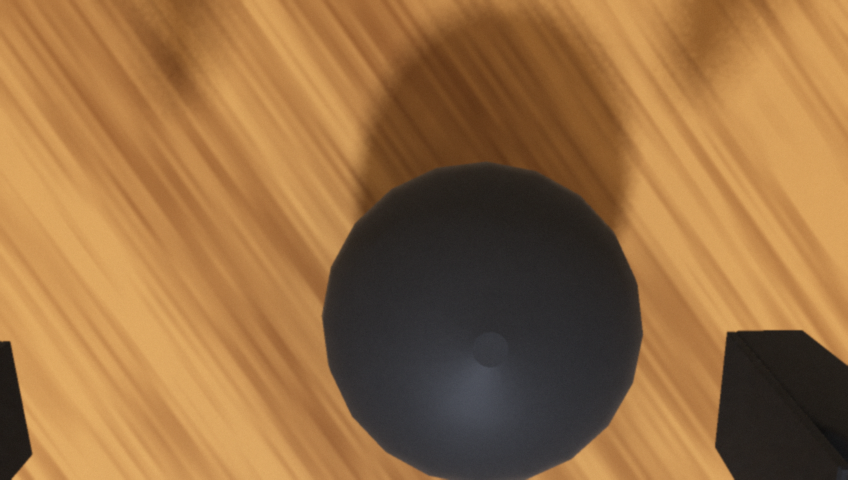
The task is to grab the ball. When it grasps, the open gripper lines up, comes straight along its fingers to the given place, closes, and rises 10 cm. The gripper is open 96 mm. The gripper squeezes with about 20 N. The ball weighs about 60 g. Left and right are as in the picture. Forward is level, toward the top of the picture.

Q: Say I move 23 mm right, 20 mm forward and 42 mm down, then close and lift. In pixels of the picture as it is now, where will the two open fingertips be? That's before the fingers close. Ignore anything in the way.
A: (257, 239) and (769, 231)

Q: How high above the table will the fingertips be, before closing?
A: 25 mm

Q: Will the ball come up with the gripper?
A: Yes.
